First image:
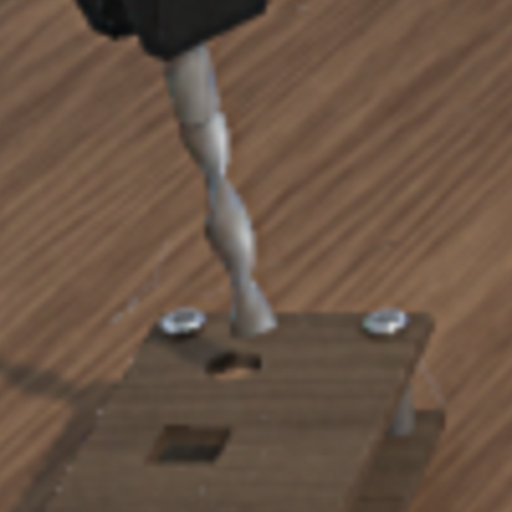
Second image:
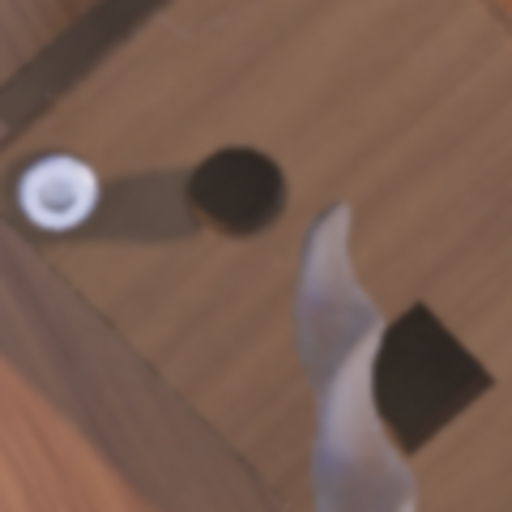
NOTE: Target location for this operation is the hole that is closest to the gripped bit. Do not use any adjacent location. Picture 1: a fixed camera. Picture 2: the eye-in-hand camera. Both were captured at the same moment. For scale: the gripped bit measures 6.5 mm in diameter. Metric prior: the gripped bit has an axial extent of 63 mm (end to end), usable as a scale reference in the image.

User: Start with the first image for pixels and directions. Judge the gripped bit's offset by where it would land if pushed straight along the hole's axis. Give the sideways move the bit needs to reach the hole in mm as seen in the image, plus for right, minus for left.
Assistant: -3.5 mm
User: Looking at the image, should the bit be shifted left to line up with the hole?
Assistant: Yes
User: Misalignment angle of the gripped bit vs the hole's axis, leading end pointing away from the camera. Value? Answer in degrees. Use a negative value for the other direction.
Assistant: 3
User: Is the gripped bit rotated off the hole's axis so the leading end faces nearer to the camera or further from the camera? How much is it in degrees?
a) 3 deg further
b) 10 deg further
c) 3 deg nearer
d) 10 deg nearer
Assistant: a
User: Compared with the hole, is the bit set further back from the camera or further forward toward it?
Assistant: Further forward
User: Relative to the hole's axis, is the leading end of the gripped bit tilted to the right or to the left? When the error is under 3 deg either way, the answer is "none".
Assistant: Right
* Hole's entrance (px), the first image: (232, 365)
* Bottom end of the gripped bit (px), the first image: (253, 329)
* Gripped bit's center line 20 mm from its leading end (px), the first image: (222, 207)
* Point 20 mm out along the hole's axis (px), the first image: (215, 239)
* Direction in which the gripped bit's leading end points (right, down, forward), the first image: [0.18, 0.91, 0.39]
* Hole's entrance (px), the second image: (236, 194)
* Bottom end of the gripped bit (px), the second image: (325, 235)
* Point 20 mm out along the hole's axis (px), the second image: (245, 320)
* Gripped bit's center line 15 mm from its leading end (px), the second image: (344, 359)
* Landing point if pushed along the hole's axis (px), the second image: (316, 189)
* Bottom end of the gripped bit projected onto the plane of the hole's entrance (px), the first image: (259, 380)
